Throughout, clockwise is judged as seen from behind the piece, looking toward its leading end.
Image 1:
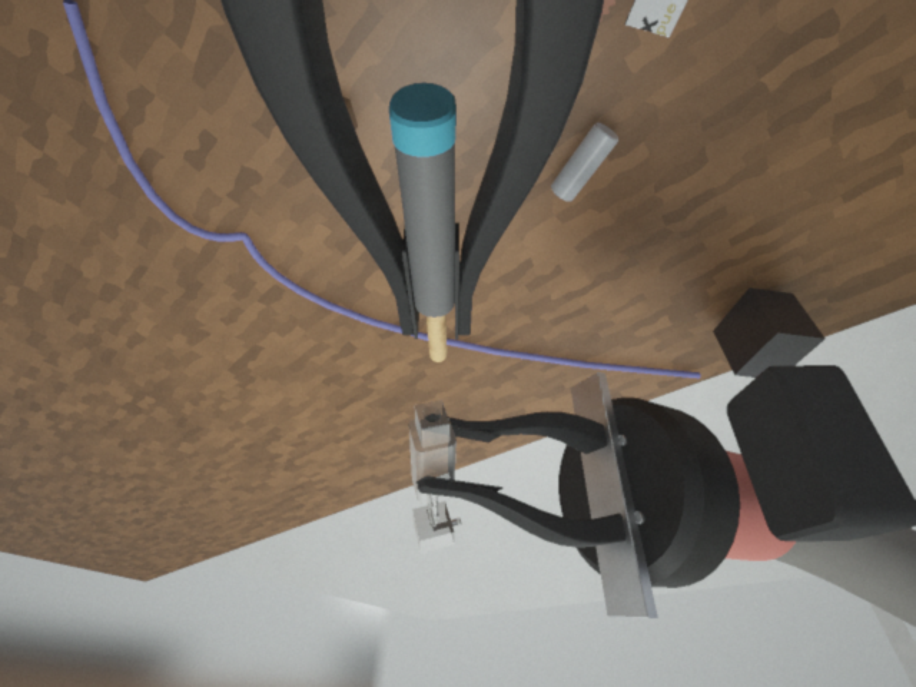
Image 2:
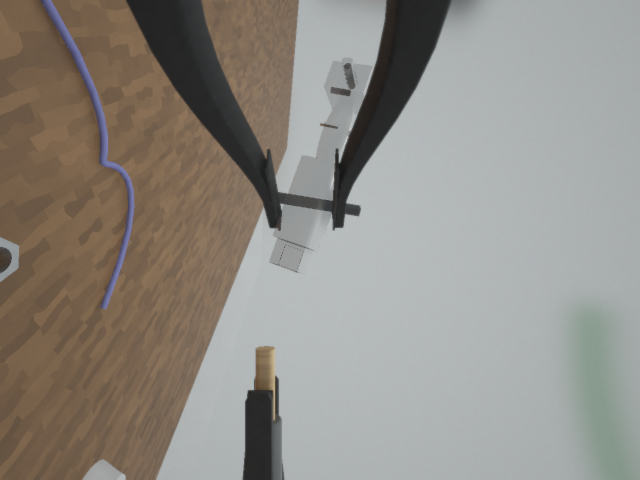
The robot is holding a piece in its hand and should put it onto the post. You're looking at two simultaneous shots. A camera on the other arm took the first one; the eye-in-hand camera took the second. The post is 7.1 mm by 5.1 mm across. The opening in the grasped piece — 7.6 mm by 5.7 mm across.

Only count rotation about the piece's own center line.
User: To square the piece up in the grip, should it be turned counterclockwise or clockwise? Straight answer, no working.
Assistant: counterclockwise
